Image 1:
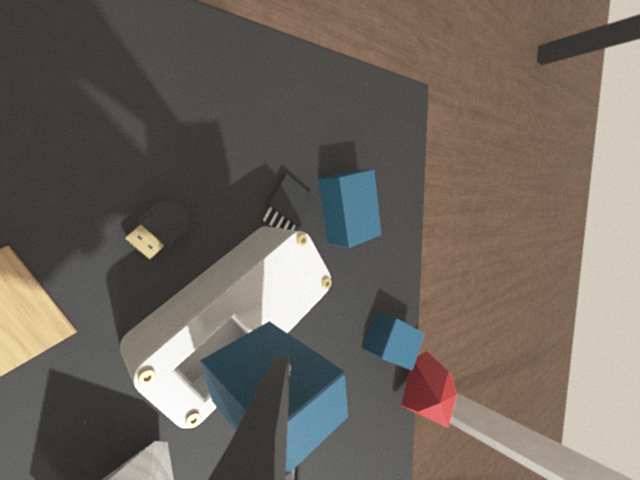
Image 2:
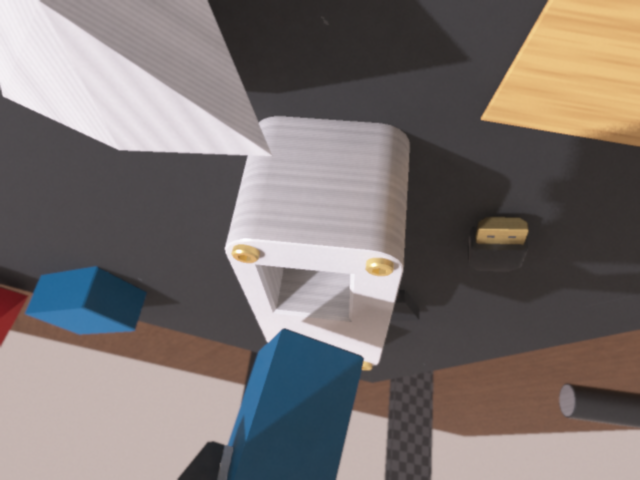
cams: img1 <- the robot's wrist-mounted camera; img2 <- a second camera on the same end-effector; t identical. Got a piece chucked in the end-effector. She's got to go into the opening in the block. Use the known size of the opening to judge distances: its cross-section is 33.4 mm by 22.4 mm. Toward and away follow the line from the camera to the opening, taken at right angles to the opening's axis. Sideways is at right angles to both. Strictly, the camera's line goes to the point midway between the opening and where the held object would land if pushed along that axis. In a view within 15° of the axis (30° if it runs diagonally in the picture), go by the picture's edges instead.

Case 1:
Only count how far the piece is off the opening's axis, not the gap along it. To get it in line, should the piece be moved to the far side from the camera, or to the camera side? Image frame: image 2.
To the camera side, 4.6 mm.
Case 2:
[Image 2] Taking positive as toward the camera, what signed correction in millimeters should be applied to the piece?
+4.6 mm
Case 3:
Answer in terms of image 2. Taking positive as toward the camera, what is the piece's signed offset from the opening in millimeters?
-4.6 mm
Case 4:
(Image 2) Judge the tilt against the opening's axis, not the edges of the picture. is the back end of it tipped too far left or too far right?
left
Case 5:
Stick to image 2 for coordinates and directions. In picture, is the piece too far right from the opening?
Yes
